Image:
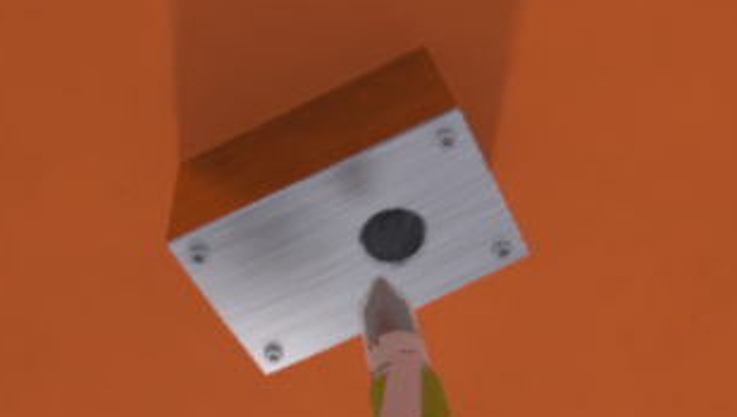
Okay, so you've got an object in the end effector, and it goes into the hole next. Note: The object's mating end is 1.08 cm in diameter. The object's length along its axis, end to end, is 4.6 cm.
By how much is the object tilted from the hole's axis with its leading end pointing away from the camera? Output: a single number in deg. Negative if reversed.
-1
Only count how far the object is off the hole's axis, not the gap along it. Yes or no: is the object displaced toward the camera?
Yes
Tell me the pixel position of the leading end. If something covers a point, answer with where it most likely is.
(378,280)
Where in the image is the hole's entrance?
(394,238)
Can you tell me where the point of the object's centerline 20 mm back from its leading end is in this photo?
(393,344)
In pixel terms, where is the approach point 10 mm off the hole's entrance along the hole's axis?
(401,263)
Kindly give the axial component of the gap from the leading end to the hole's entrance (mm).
17.8 mm
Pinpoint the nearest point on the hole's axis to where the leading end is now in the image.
(407,285)
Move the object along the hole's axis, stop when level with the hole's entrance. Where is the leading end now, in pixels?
(367,234)
